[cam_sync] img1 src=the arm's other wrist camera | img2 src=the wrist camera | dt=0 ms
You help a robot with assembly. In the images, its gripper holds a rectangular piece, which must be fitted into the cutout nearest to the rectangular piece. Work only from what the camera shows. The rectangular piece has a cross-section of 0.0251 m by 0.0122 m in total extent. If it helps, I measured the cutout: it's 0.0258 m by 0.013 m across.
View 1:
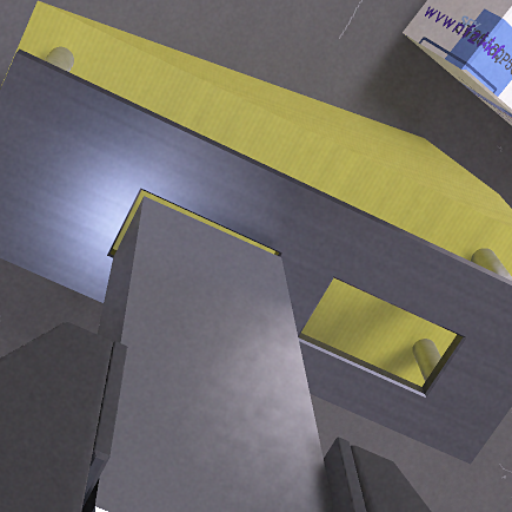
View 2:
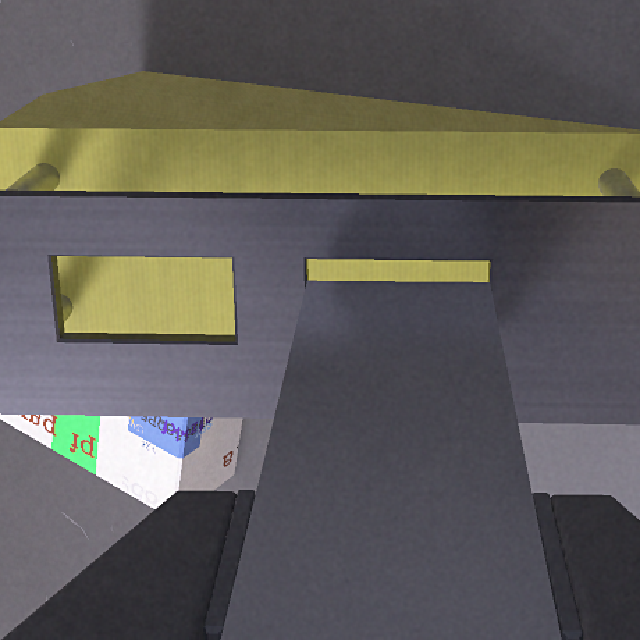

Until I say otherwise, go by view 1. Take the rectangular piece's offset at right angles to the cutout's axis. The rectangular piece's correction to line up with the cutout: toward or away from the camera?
Away
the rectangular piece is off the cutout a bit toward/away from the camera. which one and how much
toward, 1.1 mm
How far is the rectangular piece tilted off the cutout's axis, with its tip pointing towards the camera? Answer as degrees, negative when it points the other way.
0
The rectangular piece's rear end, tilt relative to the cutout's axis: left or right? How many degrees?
0 degrees
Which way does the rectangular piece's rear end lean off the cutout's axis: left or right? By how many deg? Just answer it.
0 degrees
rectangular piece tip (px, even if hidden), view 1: [197, 254]
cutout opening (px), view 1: [194, 254]
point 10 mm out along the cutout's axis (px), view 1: [193, 280]
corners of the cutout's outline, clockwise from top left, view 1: [141, 190], [279, 253], [244, 314], [109, 254]
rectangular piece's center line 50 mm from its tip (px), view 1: [197, 439]
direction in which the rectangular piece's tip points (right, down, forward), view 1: [0.02, -0.33, 0.94]
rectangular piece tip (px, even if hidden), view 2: [398, 318]
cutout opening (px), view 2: [397, 303]
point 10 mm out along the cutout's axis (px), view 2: [397, 332]
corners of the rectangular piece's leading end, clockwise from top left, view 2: [316, 285], [480, 287], [478, 351], [318, 349]
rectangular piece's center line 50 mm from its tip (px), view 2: [393, 528]
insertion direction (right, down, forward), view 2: [0.03, -0.33, 0.94]
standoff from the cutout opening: 0.26 cm
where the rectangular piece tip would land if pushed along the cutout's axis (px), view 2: [398, 311]
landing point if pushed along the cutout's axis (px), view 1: [197, 248]
